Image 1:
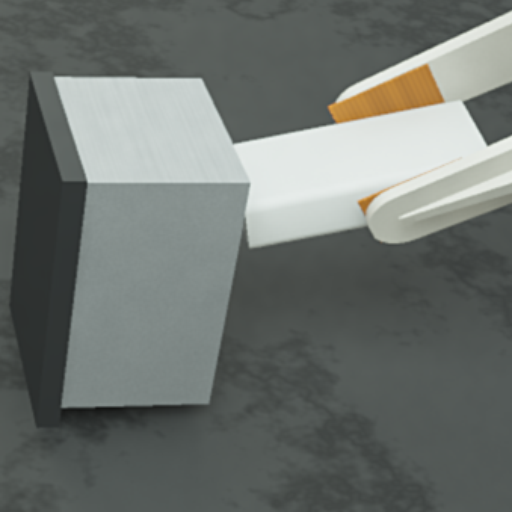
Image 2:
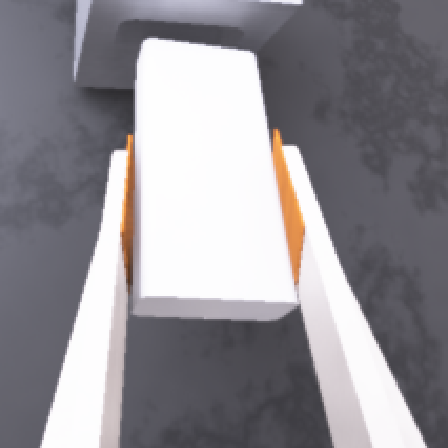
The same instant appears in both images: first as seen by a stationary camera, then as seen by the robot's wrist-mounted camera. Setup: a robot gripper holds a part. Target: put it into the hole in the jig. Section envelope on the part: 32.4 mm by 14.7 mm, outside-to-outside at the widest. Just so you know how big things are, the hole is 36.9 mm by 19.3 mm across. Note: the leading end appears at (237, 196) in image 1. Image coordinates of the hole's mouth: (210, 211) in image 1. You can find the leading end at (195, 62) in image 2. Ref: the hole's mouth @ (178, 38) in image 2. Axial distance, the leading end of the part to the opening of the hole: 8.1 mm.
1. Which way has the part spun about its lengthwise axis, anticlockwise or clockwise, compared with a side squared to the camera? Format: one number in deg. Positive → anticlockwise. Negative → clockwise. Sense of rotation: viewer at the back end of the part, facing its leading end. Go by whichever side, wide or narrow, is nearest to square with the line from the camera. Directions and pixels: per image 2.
-18
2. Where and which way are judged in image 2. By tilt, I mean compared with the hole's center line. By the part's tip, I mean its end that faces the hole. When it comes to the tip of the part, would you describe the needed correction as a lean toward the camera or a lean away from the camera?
Toward
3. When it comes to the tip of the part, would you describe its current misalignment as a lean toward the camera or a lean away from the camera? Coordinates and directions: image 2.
Away
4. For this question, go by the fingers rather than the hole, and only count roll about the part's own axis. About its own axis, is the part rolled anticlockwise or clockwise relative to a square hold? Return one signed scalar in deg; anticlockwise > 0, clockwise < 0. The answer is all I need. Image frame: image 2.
-15
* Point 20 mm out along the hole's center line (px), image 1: (282, 210)
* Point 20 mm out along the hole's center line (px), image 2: (181, 103)
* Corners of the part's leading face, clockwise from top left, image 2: (144, 37), (258, 53), (240, 84), (134, 71)
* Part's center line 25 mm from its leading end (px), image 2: (201, 139)
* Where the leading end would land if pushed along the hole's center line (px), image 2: (193, 36)
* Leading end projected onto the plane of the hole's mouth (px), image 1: (207, 196)
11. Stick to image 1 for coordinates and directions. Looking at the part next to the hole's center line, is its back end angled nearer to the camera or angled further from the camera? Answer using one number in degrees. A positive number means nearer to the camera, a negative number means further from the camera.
12
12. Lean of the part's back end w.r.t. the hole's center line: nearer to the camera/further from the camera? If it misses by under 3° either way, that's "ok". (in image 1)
Nearer
